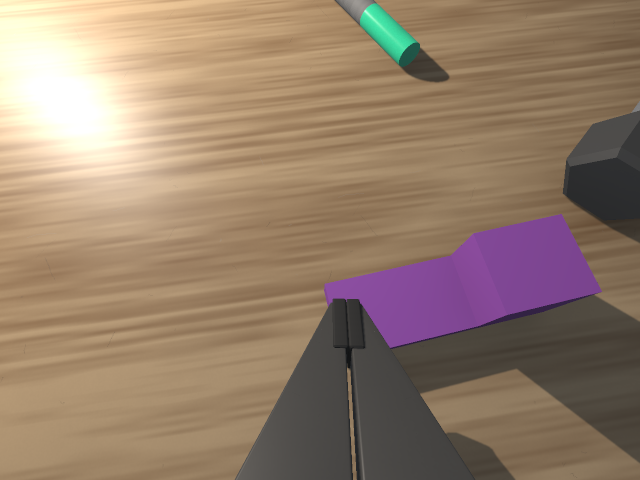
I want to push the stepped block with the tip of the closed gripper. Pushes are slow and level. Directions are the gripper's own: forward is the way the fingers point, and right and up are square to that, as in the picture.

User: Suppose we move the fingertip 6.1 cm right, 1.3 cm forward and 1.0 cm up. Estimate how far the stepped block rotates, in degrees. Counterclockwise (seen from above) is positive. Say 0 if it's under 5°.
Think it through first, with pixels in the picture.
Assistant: The push goes from (345, 309) to (499, 272).
In the picture, it goes mostly right.
The center of mass is at (471, 287). Projected to the push's height, it's at (489, 274).
The push's line passes through the center of mass.
Pushing right, through the center of mass, slides it with almost no turn.
Answer: 0

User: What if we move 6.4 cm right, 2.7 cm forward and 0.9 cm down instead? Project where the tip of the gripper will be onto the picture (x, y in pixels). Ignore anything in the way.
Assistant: (481, 289)

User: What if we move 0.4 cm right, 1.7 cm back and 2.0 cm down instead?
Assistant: (353, 381)
